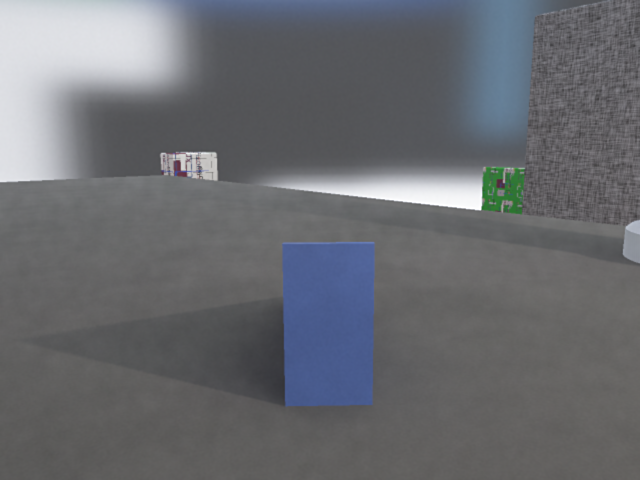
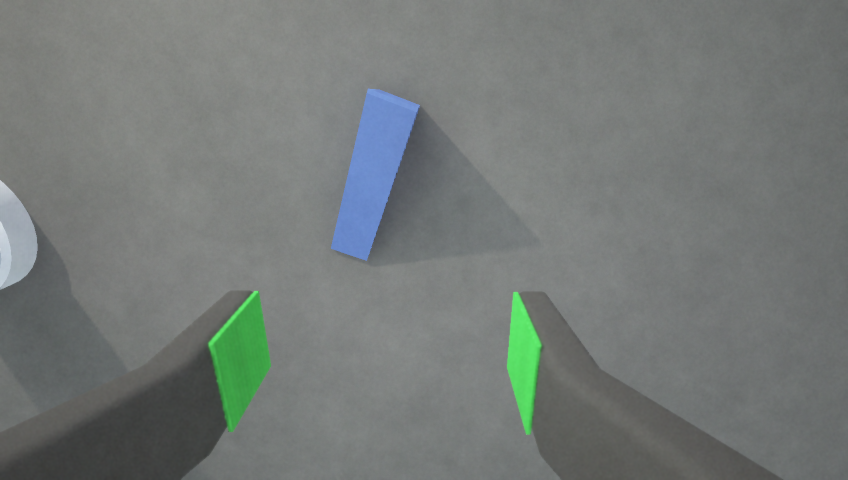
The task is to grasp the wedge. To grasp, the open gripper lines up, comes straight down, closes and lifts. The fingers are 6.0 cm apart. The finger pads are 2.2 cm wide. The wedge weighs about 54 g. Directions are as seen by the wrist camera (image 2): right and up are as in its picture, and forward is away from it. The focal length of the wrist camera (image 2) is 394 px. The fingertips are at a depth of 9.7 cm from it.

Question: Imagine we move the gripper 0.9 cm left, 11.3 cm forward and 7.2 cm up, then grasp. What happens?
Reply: It's held firmly, and lifts cleanly.

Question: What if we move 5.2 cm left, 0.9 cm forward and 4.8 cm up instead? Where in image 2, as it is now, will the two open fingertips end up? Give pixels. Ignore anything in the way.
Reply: (84, 143) and (306, 143)

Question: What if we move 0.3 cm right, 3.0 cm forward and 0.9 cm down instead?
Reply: (311, 337) and (497, 338)
